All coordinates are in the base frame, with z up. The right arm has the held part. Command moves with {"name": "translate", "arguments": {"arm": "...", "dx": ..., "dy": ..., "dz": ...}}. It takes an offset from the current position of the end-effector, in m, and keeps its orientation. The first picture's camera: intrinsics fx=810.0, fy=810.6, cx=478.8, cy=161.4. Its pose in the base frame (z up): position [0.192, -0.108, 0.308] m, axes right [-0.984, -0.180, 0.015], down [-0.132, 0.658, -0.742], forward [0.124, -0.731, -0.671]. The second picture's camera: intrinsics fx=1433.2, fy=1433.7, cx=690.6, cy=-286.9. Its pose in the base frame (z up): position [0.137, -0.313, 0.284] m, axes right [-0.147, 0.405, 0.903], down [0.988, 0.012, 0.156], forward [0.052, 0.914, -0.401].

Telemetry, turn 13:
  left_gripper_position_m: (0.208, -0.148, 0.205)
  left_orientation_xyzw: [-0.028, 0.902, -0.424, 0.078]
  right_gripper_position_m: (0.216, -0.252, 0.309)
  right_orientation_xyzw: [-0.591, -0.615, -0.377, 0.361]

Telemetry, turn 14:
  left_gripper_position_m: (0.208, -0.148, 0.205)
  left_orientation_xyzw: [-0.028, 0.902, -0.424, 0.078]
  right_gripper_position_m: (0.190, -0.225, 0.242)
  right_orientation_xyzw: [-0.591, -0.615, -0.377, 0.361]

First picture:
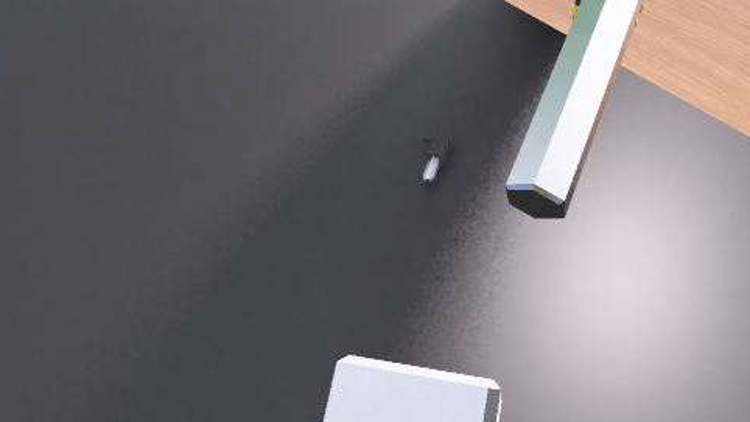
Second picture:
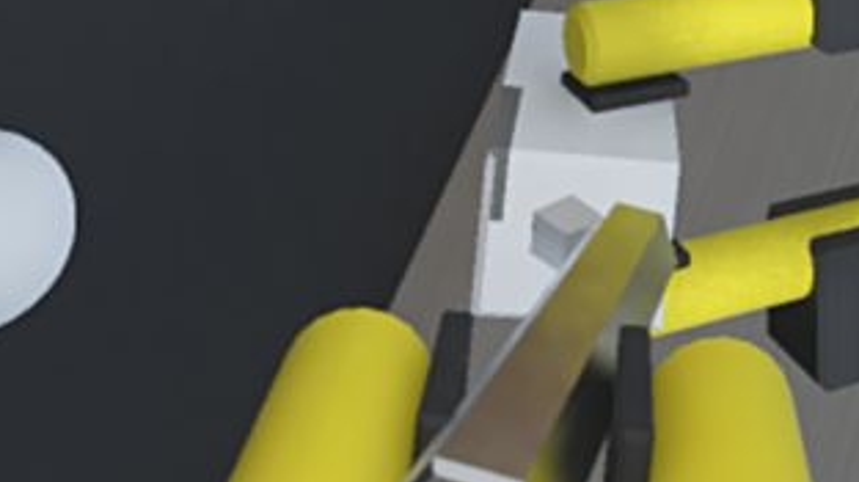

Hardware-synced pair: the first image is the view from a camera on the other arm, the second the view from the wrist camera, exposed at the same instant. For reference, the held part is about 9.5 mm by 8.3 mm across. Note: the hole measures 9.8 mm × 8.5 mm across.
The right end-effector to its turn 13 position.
{"name": "translate", "arguments": {"arm": "right", "dx": 0.026, "dy": -0.027, "dz": 0.067}}
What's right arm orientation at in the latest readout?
[-0.591, -0.615, -0.377, 0.361]
